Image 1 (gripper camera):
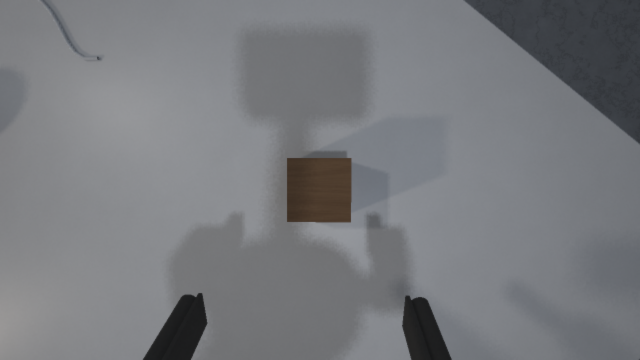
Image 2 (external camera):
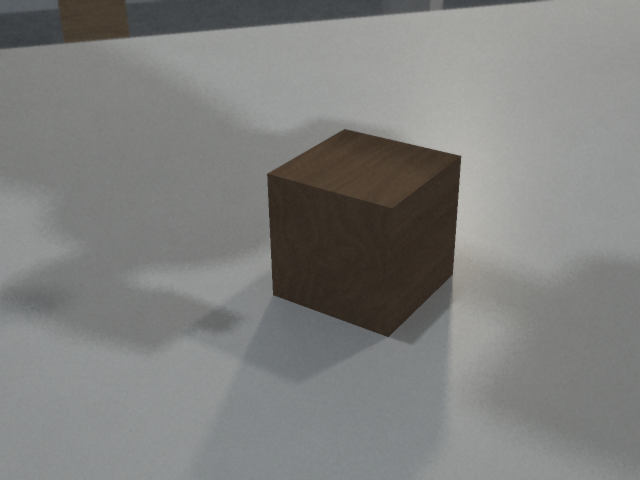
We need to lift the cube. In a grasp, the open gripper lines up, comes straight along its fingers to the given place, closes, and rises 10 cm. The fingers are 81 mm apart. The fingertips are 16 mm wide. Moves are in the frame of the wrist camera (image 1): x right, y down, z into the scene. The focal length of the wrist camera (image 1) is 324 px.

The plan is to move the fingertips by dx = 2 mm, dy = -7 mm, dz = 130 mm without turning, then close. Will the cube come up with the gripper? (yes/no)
no
